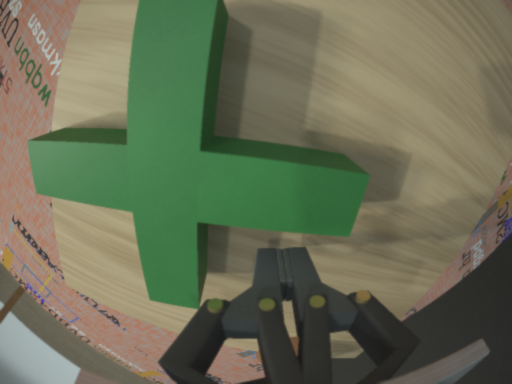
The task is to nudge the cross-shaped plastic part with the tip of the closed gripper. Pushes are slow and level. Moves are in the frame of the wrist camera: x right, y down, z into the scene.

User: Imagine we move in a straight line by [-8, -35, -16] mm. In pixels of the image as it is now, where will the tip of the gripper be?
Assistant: [263, 170]

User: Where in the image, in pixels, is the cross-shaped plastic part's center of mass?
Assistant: [173, 171]

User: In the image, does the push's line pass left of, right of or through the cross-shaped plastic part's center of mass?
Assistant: Right of it

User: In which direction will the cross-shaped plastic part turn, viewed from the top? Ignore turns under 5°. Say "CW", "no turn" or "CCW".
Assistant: CCW
